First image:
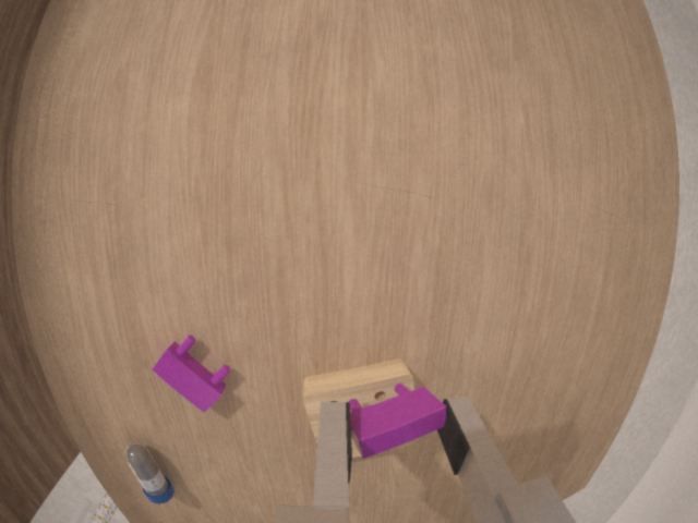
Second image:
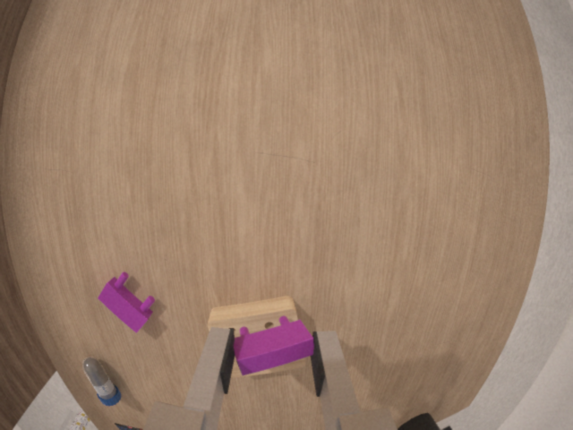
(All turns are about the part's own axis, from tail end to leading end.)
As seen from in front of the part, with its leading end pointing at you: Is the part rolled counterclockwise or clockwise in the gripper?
Clockwise
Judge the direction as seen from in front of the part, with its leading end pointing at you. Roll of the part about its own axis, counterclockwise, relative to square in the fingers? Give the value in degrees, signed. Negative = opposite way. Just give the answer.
-13
